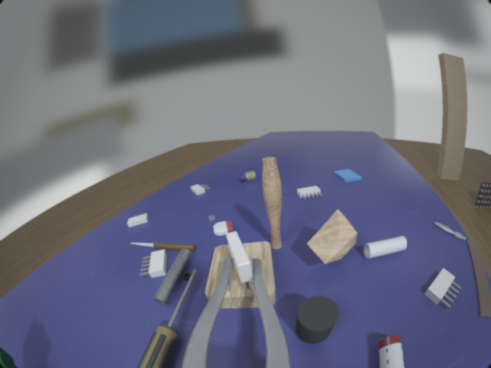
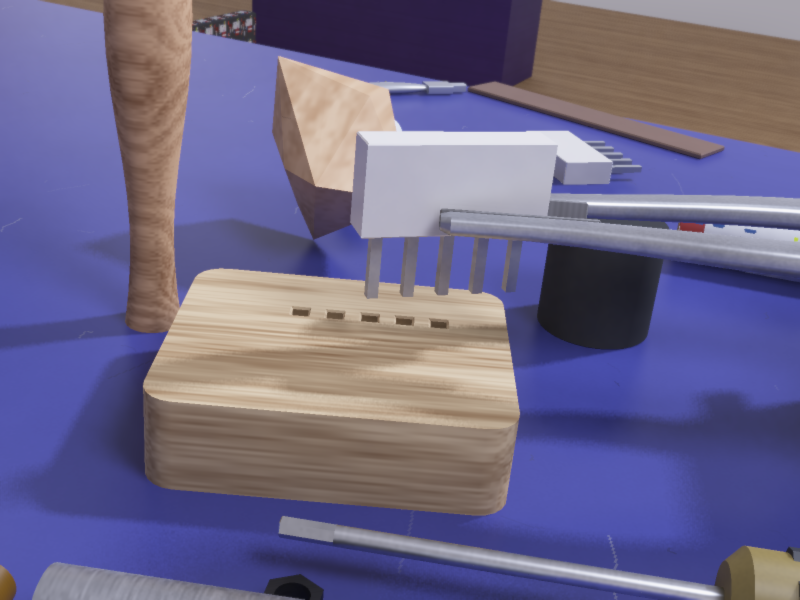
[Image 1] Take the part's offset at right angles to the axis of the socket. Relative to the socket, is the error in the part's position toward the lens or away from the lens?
Toward the lens
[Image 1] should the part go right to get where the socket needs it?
yes
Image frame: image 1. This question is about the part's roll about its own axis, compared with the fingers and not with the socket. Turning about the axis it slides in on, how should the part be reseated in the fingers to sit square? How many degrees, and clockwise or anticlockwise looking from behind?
18.2 degrees clockwise
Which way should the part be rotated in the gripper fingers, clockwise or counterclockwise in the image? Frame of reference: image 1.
Clockwise
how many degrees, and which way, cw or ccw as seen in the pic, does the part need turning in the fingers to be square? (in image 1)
18.2° cw
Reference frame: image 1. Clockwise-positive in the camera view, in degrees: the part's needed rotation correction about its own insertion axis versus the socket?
18.1°
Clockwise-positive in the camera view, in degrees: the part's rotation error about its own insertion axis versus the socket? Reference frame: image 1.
-18.1°
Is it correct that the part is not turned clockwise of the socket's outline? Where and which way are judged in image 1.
Yes
